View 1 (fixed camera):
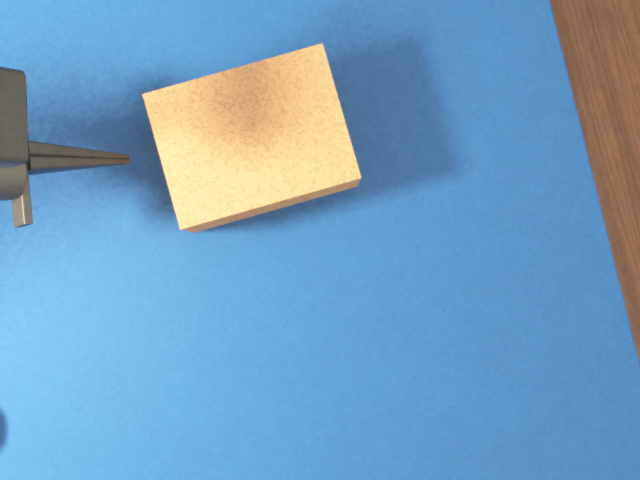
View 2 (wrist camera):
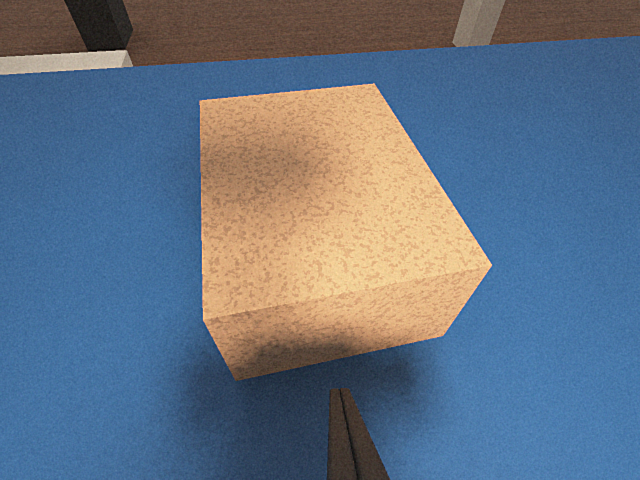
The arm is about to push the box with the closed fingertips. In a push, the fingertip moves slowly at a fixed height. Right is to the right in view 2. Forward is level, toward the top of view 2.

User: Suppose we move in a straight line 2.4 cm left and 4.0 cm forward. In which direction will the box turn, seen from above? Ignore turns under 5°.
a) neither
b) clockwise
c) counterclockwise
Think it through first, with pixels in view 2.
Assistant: The push goes from [339, 393] to [276, 289].
In view 2, it goes mostly up.
The center of mass is at [314, 211]. Projected to the push's height, it's at [314, 196].
The push's line passes left of the center of mass.
Pushing up, left of the center of mass, turns it clockwise.
Answer: b
